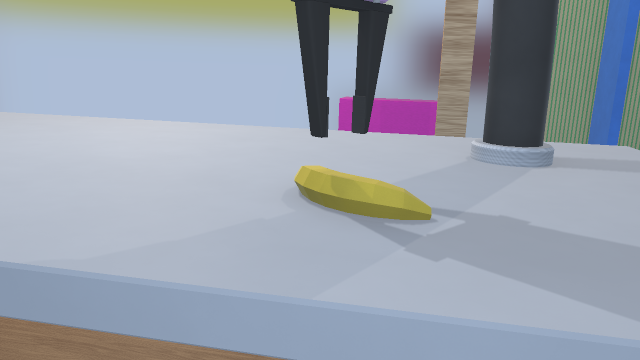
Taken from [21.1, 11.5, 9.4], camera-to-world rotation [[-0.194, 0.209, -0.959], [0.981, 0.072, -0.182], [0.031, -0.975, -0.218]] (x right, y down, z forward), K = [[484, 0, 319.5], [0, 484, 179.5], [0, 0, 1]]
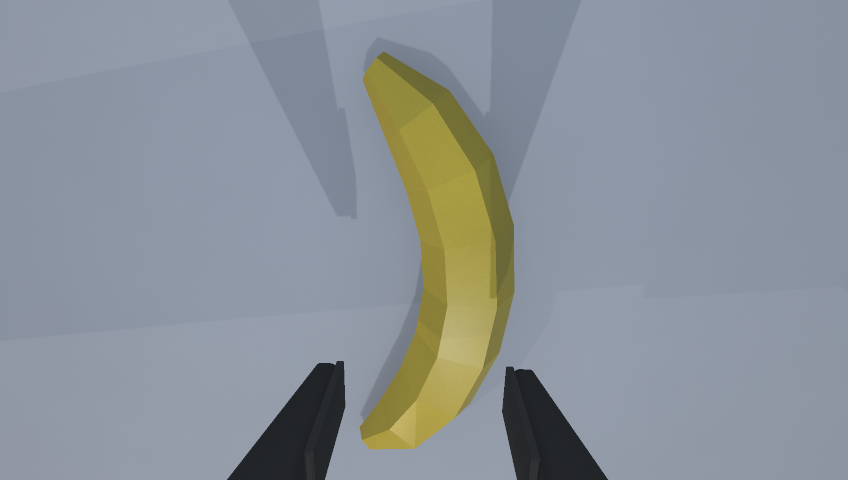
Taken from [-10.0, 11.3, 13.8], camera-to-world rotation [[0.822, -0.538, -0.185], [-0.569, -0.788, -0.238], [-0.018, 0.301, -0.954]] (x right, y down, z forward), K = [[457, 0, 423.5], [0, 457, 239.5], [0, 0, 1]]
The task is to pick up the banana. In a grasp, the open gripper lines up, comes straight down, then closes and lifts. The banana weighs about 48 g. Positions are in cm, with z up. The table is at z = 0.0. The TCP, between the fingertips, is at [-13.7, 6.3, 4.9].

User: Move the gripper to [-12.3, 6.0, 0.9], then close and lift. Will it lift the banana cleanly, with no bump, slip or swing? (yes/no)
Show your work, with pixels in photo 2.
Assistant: Open fingertips: [409, 288] and [527, 291]
Their height above the table: 0.9 cm
Way in: clear.
The fingers overlap it by 1.5 cm from their tips.
Width at the pads: 2.7 cm
Once gripped, the pads press on it head-on.
Weight: about 48 g
Center of mass: [444, 287], 0.7 cm horizontally from the middle of where it's gripped
The pads can hold that.
Answer: yes

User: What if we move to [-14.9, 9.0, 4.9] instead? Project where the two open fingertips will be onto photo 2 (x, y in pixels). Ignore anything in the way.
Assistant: [224, 323] and [389, 328]
